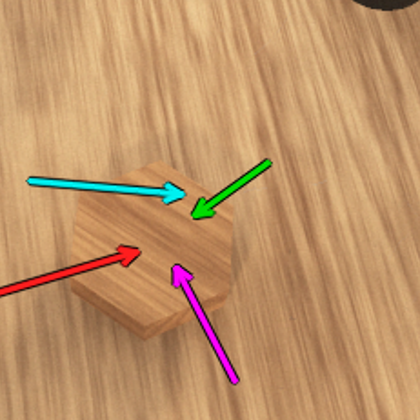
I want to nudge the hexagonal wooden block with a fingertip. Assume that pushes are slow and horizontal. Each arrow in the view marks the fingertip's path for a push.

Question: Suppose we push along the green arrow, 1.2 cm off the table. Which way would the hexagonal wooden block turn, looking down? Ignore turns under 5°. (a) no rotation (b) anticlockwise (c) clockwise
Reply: a

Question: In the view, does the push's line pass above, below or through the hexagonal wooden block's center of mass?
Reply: Through it

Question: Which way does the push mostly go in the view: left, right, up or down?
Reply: left

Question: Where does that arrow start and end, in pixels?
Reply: From (268, 162) to (195, 215)
